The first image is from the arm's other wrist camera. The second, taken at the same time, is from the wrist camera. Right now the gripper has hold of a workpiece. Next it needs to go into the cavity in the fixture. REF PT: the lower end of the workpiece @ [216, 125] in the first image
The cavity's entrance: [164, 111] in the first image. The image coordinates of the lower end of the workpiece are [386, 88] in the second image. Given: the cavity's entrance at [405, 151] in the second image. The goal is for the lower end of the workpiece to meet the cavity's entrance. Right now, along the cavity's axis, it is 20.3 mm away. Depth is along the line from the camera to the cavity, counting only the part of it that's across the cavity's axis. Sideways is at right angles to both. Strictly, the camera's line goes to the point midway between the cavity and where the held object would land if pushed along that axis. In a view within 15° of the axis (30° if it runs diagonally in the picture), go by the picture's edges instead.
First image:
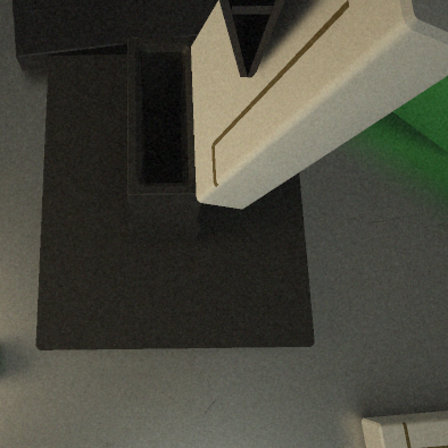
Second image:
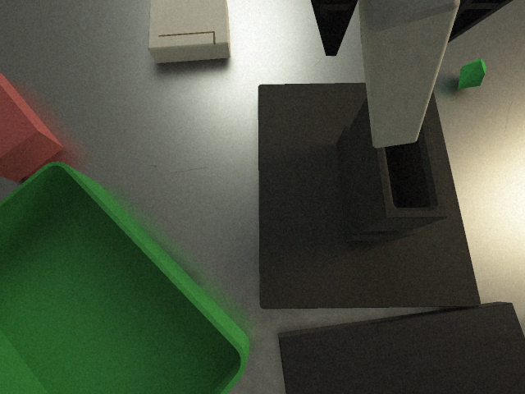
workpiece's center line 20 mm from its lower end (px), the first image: [257, 79]
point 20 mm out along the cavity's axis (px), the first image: [165, 72]
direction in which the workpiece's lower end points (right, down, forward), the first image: [-0.35, 0.22, 0.91]
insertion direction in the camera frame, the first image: [0.01, 0.19, 0.98]
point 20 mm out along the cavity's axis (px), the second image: [430, 128]
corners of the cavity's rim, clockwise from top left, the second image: [379, 102], [413, 102], [433, 206], [396, 206]
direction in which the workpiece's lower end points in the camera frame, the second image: [0.37, 0.23, 0.90]
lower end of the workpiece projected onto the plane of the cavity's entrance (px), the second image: [368, 116]
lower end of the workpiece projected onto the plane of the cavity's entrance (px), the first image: [206, 159]
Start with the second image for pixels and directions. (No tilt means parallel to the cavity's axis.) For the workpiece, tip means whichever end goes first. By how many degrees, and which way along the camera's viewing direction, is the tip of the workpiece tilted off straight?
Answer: 16° away from the camera
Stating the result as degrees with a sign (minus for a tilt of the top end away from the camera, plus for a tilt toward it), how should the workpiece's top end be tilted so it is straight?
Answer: -16°
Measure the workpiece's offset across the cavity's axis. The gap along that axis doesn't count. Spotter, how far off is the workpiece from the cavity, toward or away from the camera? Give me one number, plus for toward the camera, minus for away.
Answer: -4 mm
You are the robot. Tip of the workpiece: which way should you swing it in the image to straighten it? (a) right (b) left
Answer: b
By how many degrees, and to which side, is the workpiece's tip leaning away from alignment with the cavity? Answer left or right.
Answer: 14 degrees, right
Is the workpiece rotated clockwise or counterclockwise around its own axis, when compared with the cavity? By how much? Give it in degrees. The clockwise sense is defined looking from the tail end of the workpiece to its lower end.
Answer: 1 degree clockwise
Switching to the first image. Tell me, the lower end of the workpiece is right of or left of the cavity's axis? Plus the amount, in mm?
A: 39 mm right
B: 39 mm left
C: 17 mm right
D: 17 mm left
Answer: C
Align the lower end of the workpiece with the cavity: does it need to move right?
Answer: no
